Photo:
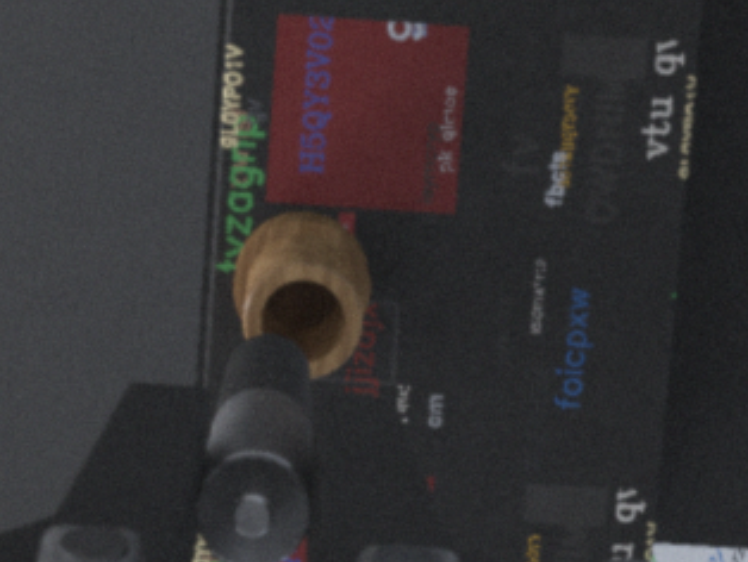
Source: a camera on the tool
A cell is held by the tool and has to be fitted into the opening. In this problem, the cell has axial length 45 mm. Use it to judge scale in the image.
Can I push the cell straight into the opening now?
Not yet. Swing the cell's rear end 4 degrees away from the viewer, pivoting on its tip. Shift the cell 4.3 mm to the right and 3.0 mm toward the viewer. Then guide it straight in.
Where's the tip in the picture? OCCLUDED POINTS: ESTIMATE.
(268, 375)
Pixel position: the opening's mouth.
(302, 321)
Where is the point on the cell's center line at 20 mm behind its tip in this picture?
(262, 426)
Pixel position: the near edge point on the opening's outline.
(303, 279)
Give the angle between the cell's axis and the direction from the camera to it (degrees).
16
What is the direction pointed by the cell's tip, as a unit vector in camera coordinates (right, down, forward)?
[0.00, 0.00, 1.00]
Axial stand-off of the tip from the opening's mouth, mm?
12.5 mm
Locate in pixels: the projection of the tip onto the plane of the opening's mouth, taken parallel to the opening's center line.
(270, 342)
